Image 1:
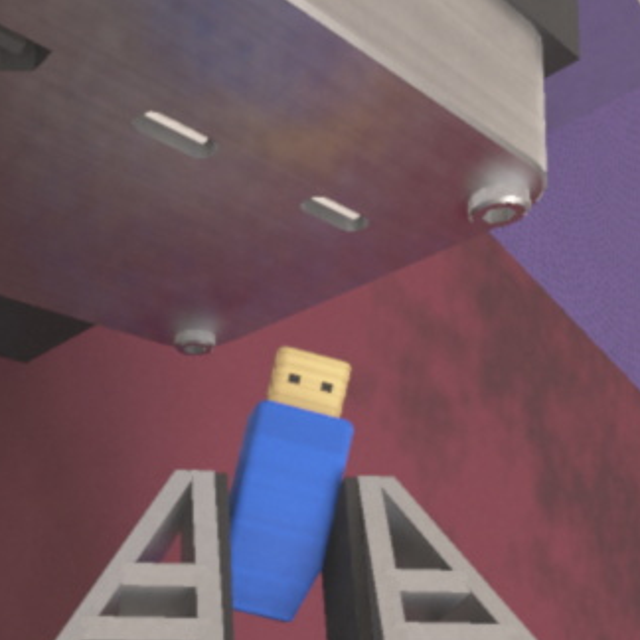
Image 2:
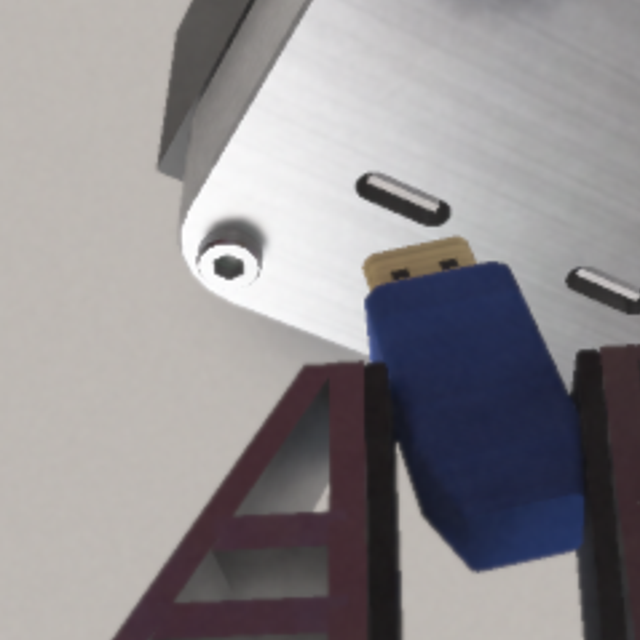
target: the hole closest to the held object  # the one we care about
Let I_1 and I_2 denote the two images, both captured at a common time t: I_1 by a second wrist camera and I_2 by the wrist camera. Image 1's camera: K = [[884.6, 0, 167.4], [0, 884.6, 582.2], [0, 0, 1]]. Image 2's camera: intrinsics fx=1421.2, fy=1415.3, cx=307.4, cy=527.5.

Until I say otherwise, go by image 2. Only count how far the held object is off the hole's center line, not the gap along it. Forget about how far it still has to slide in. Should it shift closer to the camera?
No

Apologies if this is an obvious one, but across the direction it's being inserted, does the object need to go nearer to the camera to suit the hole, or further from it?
further

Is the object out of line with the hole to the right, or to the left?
right

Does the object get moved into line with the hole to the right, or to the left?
left

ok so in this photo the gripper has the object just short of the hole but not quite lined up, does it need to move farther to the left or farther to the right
farther to the left

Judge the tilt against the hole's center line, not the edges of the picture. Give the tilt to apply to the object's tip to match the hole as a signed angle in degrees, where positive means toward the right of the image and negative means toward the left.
+13°

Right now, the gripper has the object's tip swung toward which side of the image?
Left

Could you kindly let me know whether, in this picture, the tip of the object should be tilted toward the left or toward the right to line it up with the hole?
The tip should be tilted toward the right.

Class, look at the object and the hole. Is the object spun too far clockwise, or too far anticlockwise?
anticlockwise

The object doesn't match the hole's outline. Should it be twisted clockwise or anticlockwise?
clockwise

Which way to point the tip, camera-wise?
Toward the camera.

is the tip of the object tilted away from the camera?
yes
